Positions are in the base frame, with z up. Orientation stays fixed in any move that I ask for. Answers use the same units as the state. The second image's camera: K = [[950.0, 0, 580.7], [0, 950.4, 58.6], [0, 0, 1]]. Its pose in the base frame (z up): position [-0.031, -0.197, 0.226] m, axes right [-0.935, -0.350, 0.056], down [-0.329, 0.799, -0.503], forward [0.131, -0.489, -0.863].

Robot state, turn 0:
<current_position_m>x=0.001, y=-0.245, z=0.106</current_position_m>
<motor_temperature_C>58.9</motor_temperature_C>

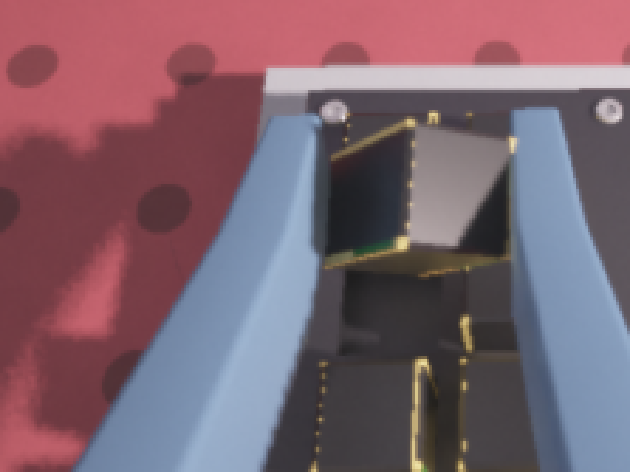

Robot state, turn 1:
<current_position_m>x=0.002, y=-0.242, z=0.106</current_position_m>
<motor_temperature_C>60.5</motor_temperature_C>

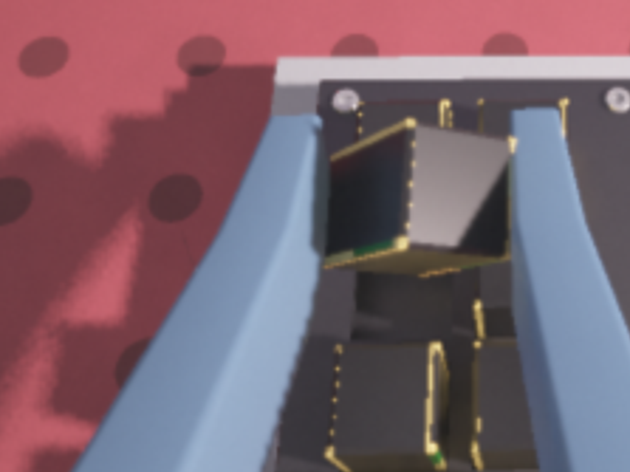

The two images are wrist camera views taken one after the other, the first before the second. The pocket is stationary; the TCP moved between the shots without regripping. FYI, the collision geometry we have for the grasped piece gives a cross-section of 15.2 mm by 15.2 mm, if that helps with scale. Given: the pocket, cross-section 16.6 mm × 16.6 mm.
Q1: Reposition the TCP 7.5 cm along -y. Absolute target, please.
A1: x=0.002, y=-0.317, z=0.106
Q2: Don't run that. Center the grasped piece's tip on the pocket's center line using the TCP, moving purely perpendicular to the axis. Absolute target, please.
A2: x=0.001, y=-0.241, z=0.106
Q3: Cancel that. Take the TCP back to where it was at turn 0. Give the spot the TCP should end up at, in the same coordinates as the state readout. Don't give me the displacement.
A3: x=0.001, y=-0.245, z=0.106
